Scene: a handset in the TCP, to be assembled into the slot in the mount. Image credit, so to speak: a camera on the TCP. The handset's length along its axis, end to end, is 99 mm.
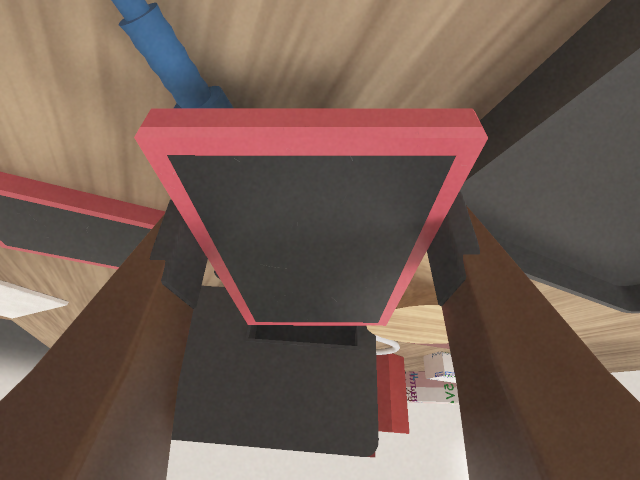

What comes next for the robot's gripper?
Tilt the handset's back end 2 degrees toward the bottom of the picture, pivoting on its tip. Roll it 4 degrees clockwise, as seen from its back end. Move the handset 9 mm left and 9 mm toward the top of the picture. Then guide it straight in.
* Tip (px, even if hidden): (317, 317)
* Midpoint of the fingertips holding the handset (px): (314, 214)
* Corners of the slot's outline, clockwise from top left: (252, 316), (357, 323), (357, 346), (248, 338)
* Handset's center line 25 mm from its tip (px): (316, 294)
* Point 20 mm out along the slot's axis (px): (301, 320)
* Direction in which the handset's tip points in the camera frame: [0.00, 0.57, 0.82]
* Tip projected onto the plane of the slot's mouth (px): (318, 345)
